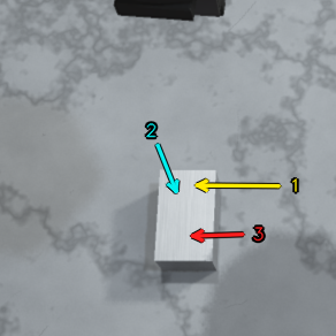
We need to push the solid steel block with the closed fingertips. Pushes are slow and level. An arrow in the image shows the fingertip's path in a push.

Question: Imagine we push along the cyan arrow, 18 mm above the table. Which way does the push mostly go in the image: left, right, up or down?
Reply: down

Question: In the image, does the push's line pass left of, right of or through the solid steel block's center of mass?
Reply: Through it

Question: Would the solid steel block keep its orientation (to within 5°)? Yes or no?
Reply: Yes
